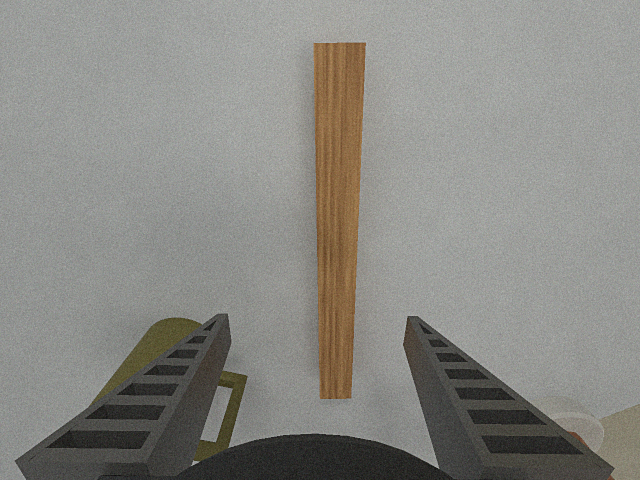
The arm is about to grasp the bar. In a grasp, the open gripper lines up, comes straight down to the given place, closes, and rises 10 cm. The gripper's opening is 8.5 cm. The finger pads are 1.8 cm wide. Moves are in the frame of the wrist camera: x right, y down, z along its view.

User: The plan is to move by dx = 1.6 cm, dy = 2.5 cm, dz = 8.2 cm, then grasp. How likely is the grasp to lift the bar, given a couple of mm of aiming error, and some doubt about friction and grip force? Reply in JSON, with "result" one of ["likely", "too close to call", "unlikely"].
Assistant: {"result": "unlikely"}
